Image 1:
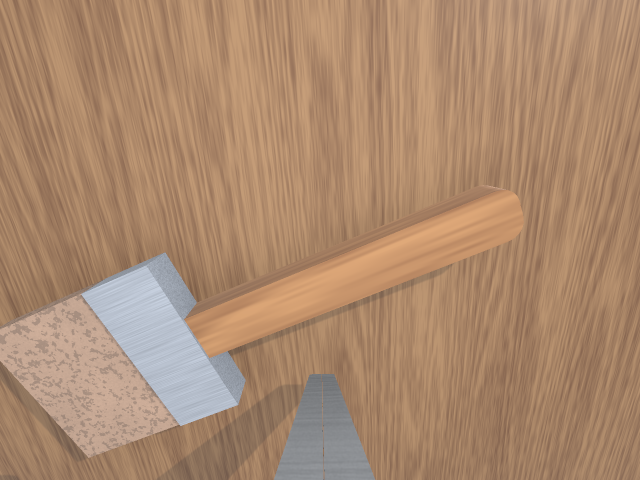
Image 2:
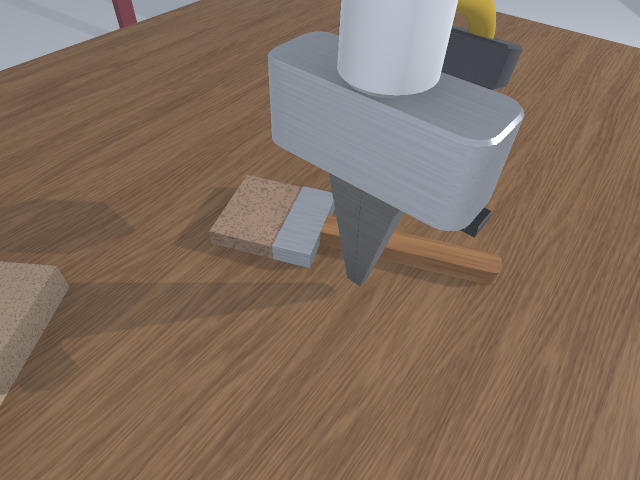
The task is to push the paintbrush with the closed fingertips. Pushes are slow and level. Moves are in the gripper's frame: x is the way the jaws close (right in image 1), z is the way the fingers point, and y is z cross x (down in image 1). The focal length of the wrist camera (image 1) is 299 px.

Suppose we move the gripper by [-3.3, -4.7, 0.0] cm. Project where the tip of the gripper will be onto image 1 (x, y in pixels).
[226, 274]

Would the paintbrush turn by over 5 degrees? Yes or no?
Yes

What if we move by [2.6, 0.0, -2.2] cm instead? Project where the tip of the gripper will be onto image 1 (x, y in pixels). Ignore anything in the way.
[403, 428]
